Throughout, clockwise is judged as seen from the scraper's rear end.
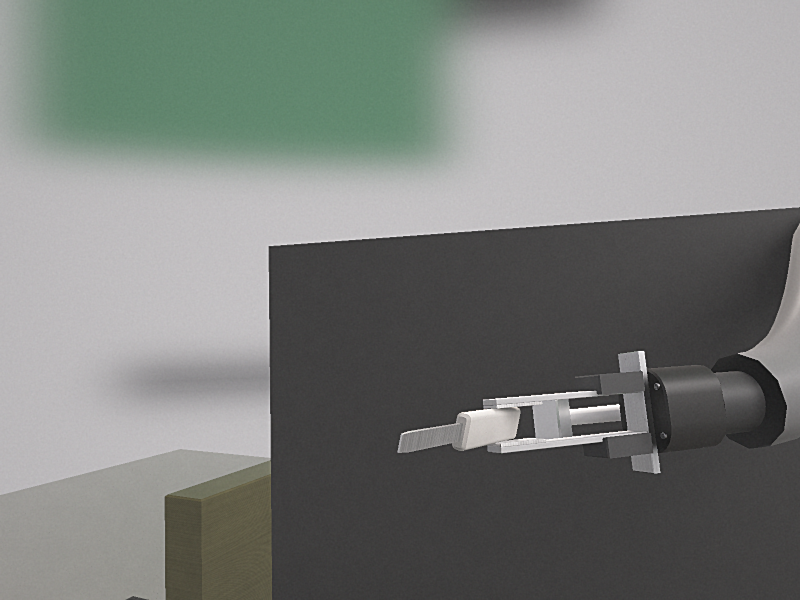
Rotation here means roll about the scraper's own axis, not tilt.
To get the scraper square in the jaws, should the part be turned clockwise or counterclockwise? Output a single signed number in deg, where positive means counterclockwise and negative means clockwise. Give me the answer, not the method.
-18
